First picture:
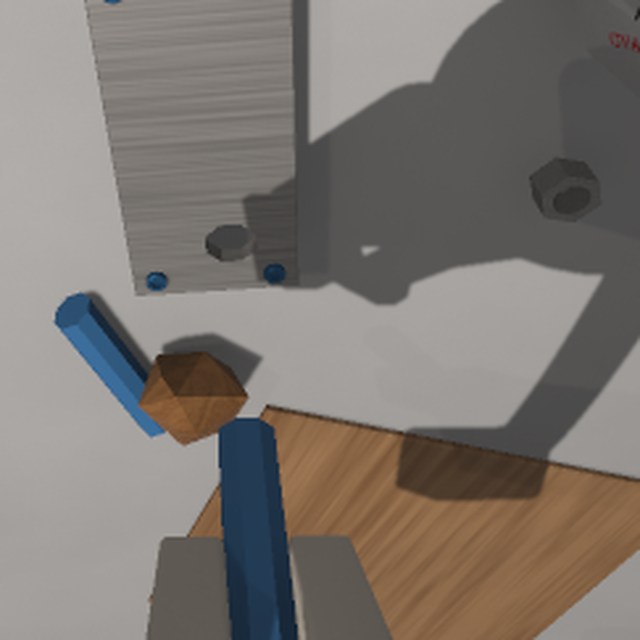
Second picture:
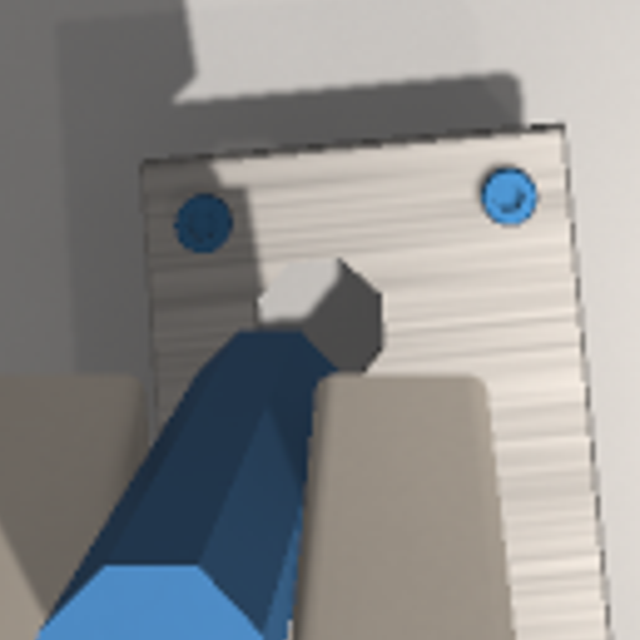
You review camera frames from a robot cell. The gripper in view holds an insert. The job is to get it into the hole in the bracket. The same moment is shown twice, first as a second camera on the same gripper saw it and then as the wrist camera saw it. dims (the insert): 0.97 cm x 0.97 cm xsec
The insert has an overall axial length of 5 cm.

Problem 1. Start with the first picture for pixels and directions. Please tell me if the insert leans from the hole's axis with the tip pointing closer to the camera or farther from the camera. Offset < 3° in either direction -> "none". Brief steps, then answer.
If it were straight, the insert would be seen about 59° from end-on
It's seen about 59° from end-on
Its back end leans 59 - 59 = 0°
So: none
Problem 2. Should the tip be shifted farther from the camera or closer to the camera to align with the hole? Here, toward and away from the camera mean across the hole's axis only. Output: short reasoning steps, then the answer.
Tip at [246, 434], hole at [230, 243]
Gap along the axis ≈ 40.8 mm
Pushed straight in, it lands at [231, 253]
Its miss has a component of 9.8 px farther from the camera
Scale that way ≈ 3.24 px/mm
Offset = 9.8 / 3.24 = 3.0 mm
So: Closer
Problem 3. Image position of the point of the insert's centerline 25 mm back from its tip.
[259, 607]
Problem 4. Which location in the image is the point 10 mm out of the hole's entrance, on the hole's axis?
[233, 279]
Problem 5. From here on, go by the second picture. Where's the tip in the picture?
[268, 403]
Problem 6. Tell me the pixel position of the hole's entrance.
[319, 326]
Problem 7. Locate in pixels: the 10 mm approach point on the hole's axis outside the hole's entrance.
[310, 351]
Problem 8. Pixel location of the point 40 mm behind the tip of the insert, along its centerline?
[182, 605]
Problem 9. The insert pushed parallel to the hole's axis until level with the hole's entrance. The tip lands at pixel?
[316, 291]
